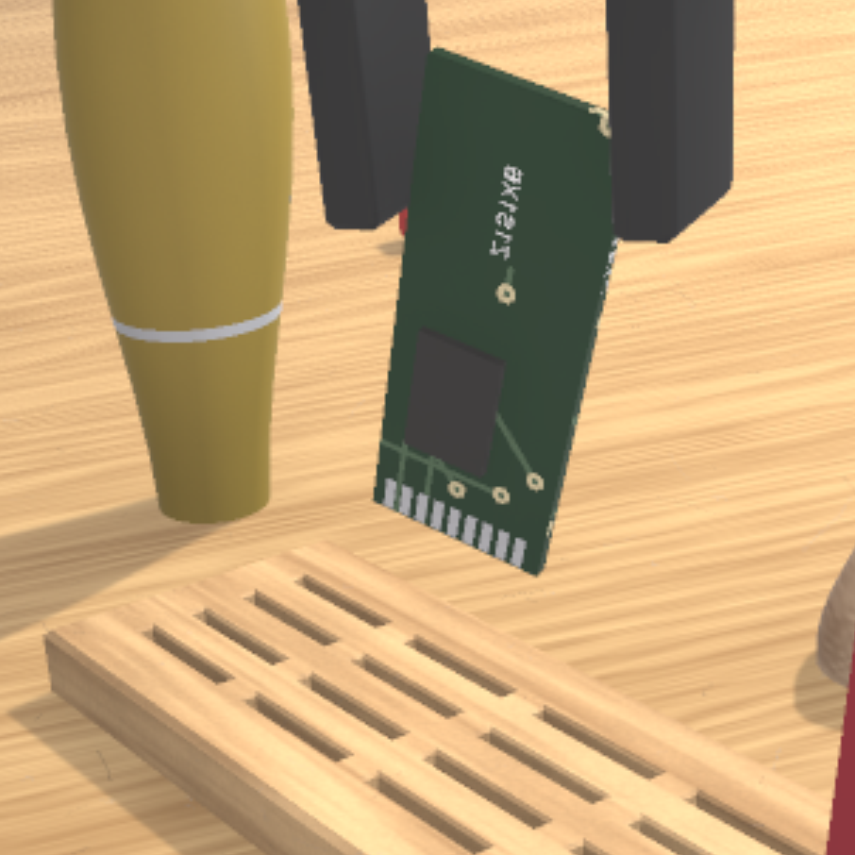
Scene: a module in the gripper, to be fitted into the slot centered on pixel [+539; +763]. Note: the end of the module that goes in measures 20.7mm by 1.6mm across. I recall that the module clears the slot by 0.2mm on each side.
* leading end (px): x=457, y=536
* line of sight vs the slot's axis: 60.5 deg
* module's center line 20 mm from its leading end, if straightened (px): x=455, y=349
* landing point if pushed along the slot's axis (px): x=458, y=771

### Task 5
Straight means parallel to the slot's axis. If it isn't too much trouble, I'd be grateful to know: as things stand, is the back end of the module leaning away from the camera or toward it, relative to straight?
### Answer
Toward

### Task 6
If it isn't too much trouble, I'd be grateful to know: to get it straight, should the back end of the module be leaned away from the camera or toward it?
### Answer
Away

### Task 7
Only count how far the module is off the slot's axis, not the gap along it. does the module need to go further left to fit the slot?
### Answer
no

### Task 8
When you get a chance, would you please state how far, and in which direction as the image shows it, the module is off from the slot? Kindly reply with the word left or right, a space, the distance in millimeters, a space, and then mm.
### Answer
left 9.4 mm

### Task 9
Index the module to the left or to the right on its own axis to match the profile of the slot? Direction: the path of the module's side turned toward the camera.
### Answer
left

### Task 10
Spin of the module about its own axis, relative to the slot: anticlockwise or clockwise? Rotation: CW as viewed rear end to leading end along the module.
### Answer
anticlockwise

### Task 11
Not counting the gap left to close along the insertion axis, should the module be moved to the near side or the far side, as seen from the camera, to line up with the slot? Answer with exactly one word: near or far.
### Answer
far

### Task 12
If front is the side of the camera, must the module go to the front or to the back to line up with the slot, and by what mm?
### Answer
To the back, 1.6 mm.

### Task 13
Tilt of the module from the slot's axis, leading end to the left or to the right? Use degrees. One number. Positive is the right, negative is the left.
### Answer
-8.5

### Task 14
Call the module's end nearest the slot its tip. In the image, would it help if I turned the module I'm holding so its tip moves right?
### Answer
Yes
